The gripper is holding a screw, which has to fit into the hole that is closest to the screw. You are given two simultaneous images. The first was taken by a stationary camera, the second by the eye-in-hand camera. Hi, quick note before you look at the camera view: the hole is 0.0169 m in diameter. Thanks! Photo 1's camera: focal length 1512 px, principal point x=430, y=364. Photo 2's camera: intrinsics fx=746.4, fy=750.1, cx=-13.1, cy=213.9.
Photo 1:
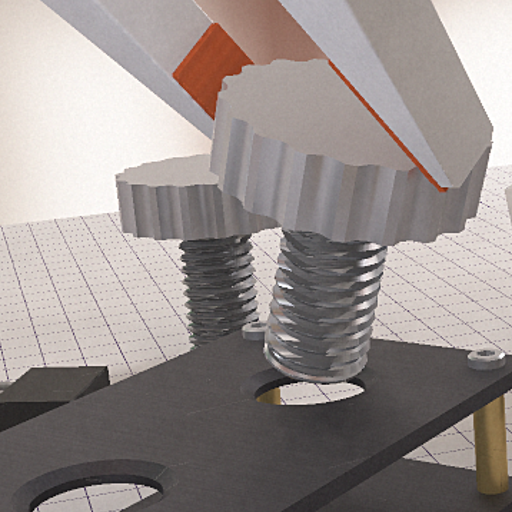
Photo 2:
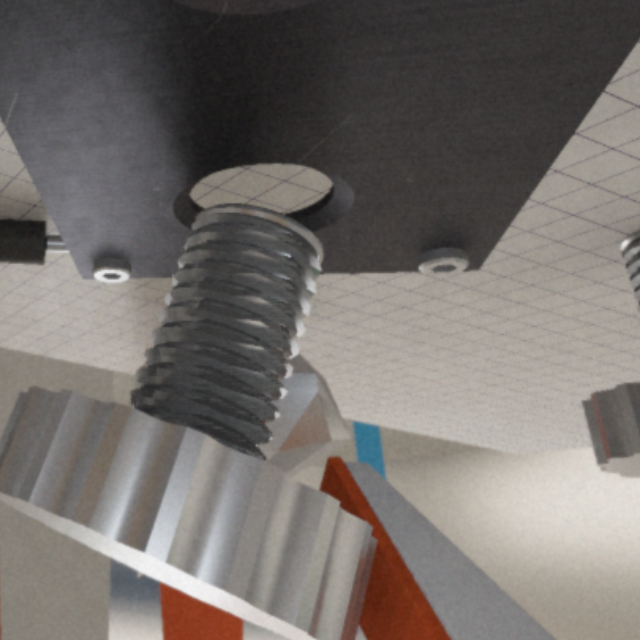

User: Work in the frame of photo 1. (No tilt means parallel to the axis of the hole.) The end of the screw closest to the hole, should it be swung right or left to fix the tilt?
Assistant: It should be swung right.
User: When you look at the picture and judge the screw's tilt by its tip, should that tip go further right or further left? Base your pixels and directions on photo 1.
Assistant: The tip should go further right.
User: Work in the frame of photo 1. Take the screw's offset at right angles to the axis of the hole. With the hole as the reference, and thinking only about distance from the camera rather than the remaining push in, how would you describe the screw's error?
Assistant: Further from the camera than the target
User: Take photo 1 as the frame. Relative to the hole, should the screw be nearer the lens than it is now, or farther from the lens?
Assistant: Nearer
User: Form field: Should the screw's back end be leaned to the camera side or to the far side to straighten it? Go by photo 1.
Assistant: The back end should be leaned 14° to the far side.
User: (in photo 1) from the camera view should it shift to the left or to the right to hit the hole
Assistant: to the left
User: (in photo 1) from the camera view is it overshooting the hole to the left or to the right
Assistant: to the right
